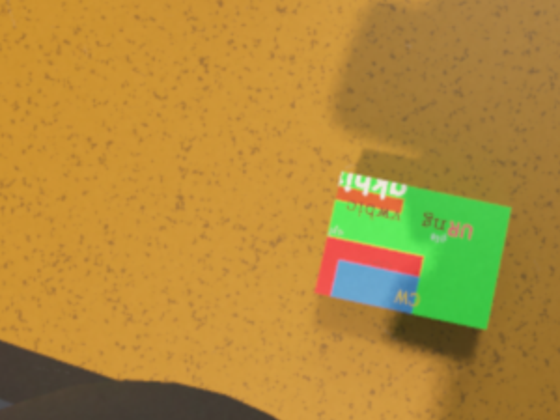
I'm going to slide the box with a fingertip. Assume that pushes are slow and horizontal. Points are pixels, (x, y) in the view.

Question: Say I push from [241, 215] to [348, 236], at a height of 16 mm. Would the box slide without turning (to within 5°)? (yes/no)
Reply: yes
